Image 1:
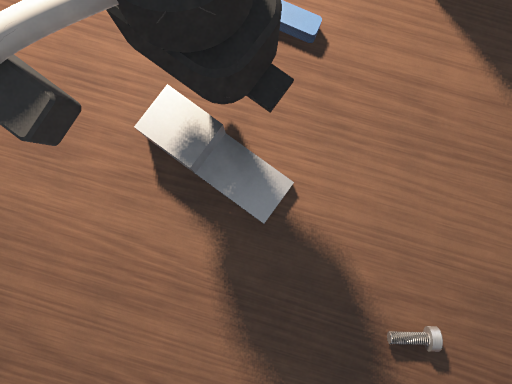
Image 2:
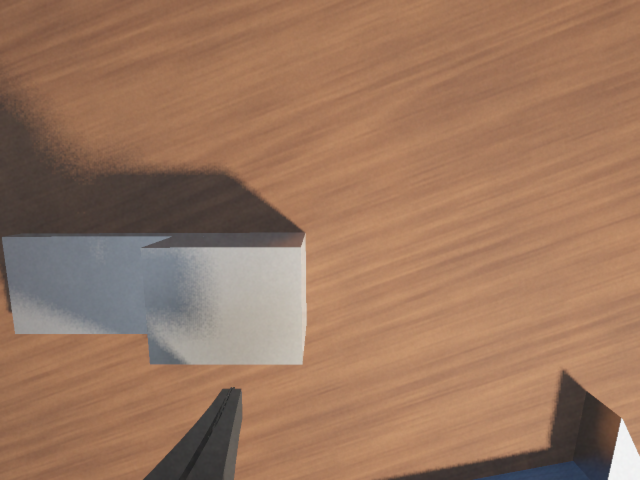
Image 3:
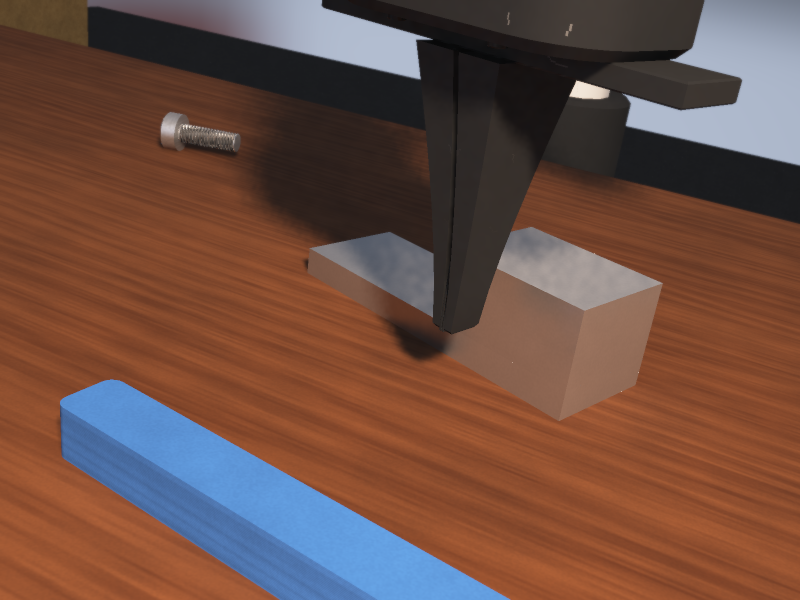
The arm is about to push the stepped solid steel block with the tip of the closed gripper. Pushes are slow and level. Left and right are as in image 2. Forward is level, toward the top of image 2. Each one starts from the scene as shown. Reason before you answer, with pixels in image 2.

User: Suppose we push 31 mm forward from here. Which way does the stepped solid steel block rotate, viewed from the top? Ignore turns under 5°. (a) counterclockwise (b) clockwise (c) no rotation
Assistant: Center of mass: (197, 289)
Path: (233, 400) to (230, 325)
Looking along the push, its line passes 15 mm right of the center of mass.
Pushing on the right turns it counterclockwise.
Answer: a

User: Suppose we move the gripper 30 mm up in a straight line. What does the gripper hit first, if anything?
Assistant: Path of the gripper's tip: (233, 400) to (211, 456)
Height above the table: 25 mm to 55 mm
Nothing is in the way.
Answer: Nothing

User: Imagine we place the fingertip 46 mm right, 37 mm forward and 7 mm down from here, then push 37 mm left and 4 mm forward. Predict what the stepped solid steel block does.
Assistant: Center of mass: (197, 289)
Path: (349, 305) to (255, 296)
The line of the push goes through the center of mass.
That leaves almost no lever to turn it.
Answer: It slides along with almost no turn.

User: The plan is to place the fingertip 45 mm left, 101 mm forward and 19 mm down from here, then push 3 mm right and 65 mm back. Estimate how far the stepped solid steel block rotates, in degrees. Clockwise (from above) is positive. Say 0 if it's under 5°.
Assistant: Center of mass: (197, 289)
Path: (124, 142) to (143, 297)
Looking along the push, its line passes 27 mm right of the center of mass.
Pushing on the right turns it counterclockwise.
Answer: -29

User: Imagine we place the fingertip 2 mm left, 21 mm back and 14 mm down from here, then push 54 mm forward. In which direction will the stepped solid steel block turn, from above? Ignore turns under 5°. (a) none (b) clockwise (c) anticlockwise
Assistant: Center of mass: (197, 289)
Path: (237, 425) to (232, 308)
Looking along the push, its line passes 13 mm right of the center of mass.
Pushing on the right turns it counterclockwise.
Answer: c

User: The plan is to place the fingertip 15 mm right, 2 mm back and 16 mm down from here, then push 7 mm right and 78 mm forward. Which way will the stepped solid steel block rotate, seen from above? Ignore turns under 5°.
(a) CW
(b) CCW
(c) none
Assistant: Center of mass: (197, 289)
Path: (275, 384) to (289, 207)
Looking along the push, its line passes 34 mm right of the center of mass.
Pushing on the right turns it counterclockwise.
Answer: b

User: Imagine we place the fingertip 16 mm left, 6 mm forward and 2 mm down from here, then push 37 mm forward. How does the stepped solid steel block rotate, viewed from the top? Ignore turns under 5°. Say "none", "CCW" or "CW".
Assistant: Center of mass: (197, 289)
Path: (195, 384) to (189, 295)
The line of the push goes through the center of mass.
That leaves almost no lever to turn it.
Answer: none

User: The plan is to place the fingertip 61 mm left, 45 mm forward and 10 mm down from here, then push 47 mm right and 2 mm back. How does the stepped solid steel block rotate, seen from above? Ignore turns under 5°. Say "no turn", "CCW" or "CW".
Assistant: Center of mass: (197, 289)
Path: (83, 282) to (198, 287)
Looking along the push, its line passes 1 mm left of the center of mass.
That leaves almost no lever to turn it.
Answer: no turn
